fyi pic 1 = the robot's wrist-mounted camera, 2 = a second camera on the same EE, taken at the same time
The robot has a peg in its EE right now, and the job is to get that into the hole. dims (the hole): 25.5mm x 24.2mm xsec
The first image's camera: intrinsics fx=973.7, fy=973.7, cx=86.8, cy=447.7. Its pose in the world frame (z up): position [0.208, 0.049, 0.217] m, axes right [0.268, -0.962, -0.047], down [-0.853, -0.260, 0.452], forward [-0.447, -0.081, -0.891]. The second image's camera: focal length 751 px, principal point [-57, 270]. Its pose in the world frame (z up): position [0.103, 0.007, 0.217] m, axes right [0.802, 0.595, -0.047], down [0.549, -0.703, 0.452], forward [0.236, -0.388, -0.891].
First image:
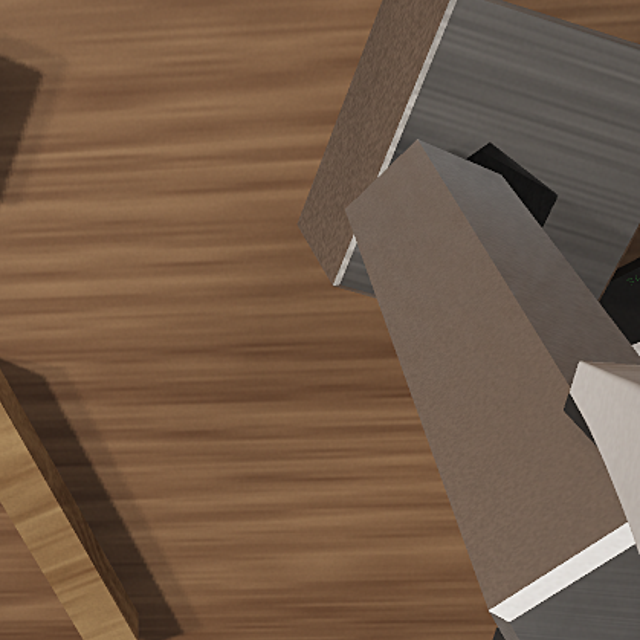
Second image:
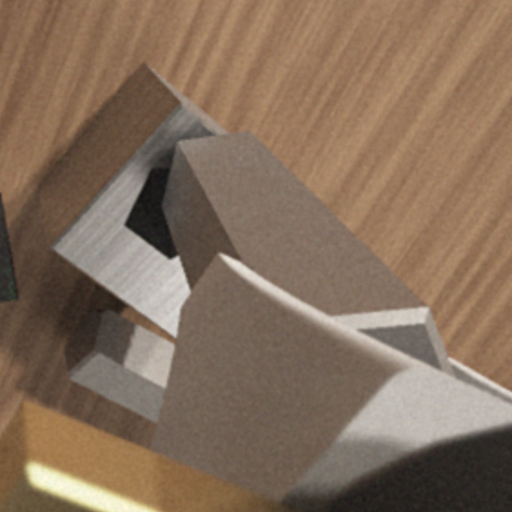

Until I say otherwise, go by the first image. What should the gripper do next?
Swing the peg's back end 8.4° up in the image, pivoting on its tip. Twist it 12.3° clockwise, as seen from its back end. Shift the peg 11 mm right and 2 mm down in the image. Then guide it straight in.
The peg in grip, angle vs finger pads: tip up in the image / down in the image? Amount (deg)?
8.5° up
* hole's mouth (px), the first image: [478, 221]
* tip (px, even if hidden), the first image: [422, 212]
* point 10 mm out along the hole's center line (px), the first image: [497, 236]
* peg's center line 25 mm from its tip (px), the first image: [455, 276]
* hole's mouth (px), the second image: [178, 210]
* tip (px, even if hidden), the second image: [215, 180]
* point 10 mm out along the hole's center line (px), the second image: [188, 227]
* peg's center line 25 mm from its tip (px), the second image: [235, 212]
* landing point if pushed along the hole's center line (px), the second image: [210, 174]
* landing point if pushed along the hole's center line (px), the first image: [416, 206]
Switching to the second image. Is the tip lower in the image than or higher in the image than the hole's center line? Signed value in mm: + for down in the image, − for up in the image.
-10
